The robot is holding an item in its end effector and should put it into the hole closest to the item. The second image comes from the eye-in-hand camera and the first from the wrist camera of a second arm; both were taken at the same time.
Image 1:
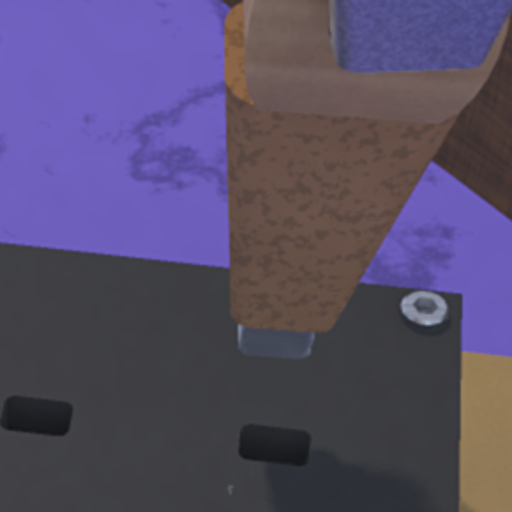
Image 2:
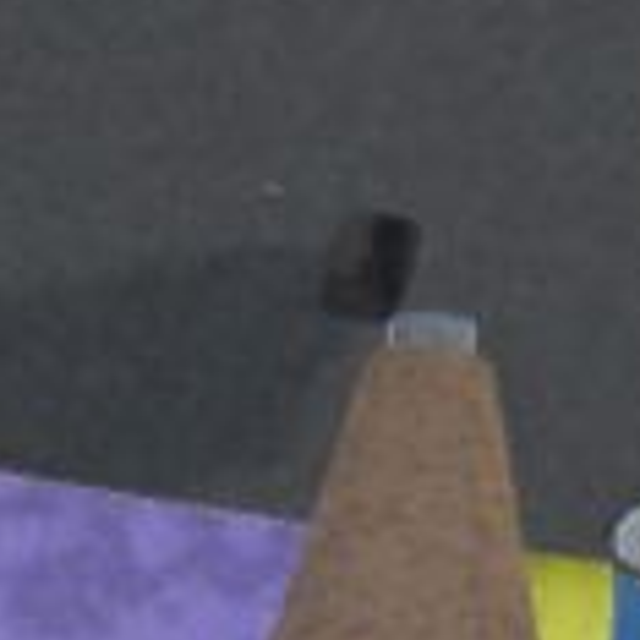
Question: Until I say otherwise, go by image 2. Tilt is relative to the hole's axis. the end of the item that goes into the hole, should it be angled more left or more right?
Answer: left
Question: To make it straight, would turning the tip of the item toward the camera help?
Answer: No
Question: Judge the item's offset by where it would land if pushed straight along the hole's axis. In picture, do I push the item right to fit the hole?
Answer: No
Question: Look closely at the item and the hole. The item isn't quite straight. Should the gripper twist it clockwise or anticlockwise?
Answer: clockwise
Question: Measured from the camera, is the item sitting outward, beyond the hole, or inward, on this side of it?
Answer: Inward
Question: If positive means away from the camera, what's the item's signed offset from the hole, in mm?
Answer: -1.2 mm
